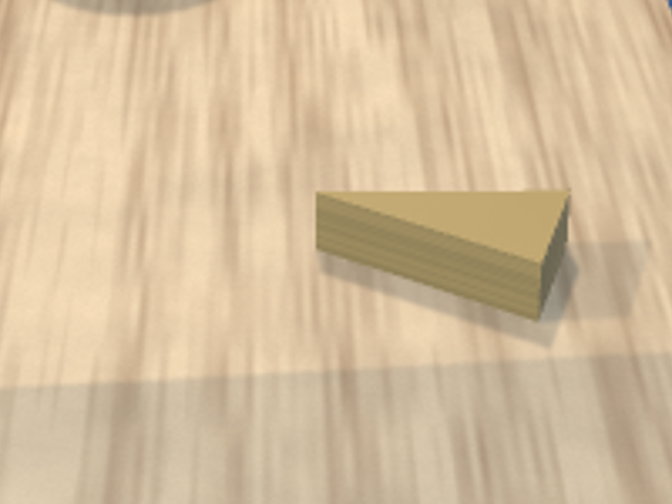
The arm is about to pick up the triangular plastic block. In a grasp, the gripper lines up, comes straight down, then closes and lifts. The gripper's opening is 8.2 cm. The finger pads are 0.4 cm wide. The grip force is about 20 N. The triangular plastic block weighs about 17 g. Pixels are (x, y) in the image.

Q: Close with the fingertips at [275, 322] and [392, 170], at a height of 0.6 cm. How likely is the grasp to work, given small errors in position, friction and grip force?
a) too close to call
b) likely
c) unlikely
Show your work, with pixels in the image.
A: Way in: clear.
The fingers overlap it by 1.0 cm from their tips.
Width at the pads: 0.5 cm
Once gripped, the pads press on it about 15° from head-on.
Weight: about 17 g
Center of mass: [474, 243], 3.3 cm horizontally from the middle of where it's gripped
The pads can hold that.
Answer: b
